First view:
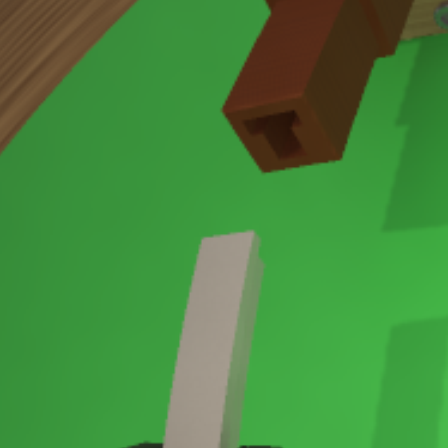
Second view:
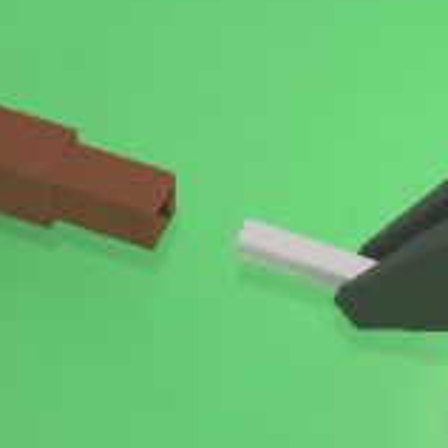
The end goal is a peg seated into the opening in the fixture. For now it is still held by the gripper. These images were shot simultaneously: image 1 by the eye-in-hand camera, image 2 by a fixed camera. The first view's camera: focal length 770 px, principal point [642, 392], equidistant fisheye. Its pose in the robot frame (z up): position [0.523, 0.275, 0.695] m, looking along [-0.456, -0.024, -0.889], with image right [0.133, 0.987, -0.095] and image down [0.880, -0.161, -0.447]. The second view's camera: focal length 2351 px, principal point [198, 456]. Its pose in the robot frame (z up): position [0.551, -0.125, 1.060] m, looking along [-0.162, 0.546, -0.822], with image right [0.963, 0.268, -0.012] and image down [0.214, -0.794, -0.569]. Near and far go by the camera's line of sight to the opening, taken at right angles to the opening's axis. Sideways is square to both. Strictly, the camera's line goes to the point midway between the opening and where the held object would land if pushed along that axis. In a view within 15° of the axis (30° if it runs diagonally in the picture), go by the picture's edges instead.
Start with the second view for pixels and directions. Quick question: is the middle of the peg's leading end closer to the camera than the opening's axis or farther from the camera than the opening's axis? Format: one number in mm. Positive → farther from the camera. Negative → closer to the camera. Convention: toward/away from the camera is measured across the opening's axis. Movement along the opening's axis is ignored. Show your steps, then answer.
The second view: leading end at [239, 240], opening at [165, 212]
The first view: leading end at [240, 249], opening at [280, 137]
Let g be the gap along the axis, d the offset away from the second view's camera, and s the offset downward in the second view
s ≈ 0.9 mm
In the second view it looks 18.9 mm out along the axis: 0.96 g + 0.28 d = 18.9
In the first view it looks 0.1 mm across the axis (right is positive): 0.98 d - 0.19 s = 0.1
Solving: g = 19.6 mm, d = 0.3 mm
=> 0.3
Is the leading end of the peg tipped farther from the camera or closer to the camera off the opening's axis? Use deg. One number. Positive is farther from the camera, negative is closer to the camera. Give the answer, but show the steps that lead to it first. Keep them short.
If it were straight, the peg would be seen about 76° from end-on
It's seen about 82° from end-on
Its rear end leans 82 - 76 = 6° farther from the camera, so its leading end points closer to the camera
=> -6
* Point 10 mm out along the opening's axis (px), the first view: [260, 189]
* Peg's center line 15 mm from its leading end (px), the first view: [221, 354]
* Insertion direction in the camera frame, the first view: [0.00, -0.89, 0.45]
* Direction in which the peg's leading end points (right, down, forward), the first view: [-0.06, -0.93, 0.37]
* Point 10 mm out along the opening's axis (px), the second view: [203, 224]
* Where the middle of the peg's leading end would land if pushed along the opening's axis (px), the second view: [164, 216]
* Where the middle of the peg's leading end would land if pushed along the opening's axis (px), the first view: [279, 141]
